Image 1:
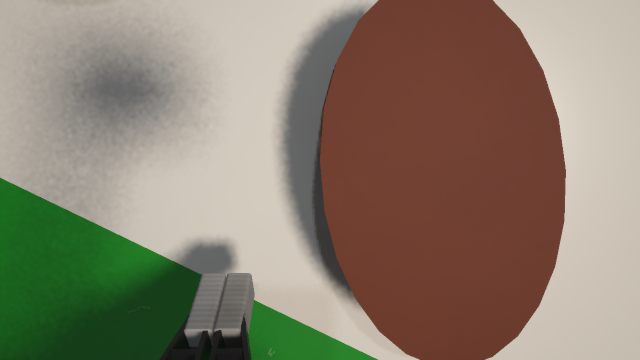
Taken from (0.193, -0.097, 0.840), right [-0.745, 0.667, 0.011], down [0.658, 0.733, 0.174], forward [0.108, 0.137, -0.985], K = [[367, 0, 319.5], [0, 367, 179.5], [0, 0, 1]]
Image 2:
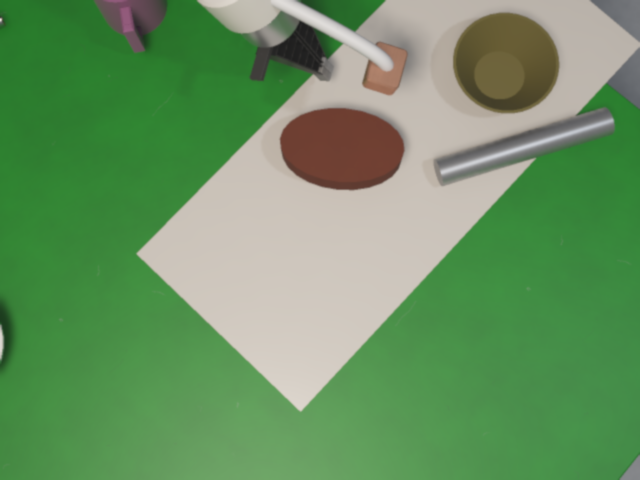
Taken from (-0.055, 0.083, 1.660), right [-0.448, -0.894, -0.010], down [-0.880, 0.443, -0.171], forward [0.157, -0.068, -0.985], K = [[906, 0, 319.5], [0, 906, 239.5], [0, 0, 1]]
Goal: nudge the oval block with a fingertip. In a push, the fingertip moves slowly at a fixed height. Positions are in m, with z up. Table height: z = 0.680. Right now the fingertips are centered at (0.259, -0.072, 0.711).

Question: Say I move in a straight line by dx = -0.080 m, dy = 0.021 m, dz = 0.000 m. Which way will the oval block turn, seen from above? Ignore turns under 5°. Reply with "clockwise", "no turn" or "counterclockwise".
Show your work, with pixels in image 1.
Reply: The push goes from (229, 284) to (428, 185).
In image 1, it goes mostly right.
The center of mass is at (427, 180). Projected to the push's height, it's at (436, 185).
The push's line passes through the center of mass.
Pushing right, through the center of mass, slides it with almost no turn.
Answer: no turn

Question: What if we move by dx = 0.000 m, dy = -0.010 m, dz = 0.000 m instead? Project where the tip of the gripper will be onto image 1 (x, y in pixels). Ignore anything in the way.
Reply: (209, 265)

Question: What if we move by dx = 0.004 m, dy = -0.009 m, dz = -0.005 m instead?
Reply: (207, 269)
